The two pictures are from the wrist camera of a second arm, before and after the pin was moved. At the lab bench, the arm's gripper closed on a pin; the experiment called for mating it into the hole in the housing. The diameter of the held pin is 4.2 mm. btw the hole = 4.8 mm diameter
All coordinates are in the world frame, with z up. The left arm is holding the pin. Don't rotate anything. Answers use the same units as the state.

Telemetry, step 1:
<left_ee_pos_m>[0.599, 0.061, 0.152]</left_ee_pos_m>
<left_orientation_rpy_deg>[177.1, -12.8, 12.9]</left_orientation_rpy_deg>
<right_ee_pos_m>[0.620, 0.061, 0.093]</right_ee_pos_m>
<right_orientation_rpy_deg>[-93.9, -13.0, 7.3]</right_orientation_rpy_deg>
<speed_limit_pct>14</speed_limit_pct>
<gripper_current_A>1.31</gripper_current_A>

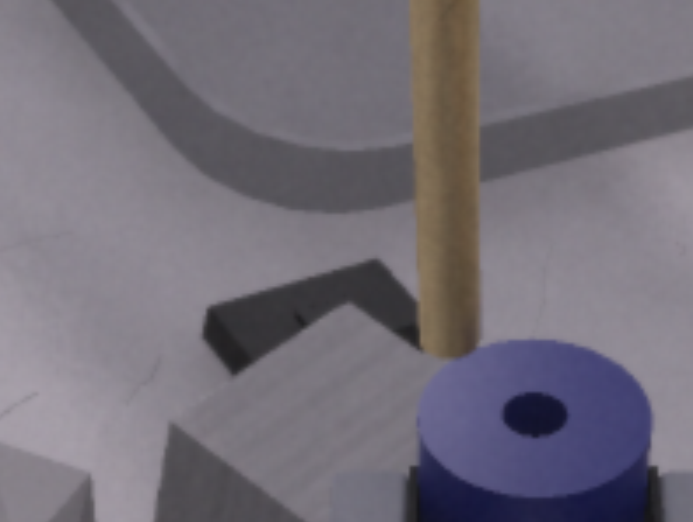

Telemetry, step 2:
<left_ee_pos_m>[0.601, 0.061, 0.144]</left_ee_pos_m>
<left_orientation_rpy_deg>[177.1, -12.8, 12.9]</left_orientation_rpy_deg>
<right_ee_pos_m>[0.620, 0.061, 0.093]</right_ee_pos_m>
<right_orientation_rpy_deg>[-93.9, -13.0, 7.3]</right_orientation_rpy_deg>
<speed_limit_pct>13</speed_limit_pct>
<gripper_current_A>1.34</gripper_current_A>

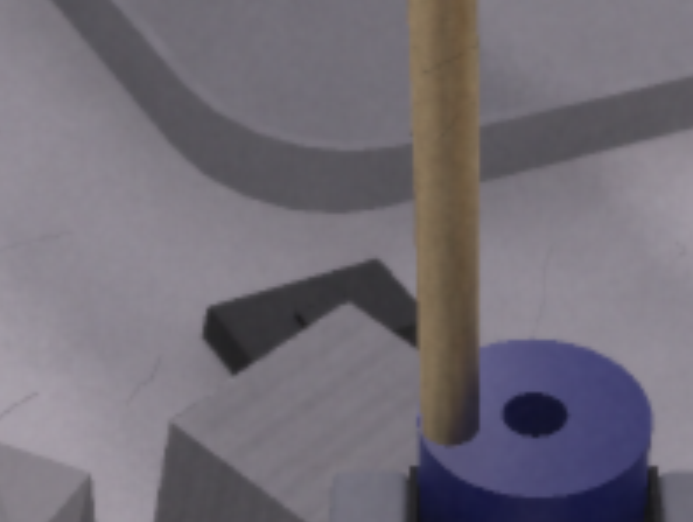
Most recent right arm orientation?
[-93.9, -13.0, 7.3]
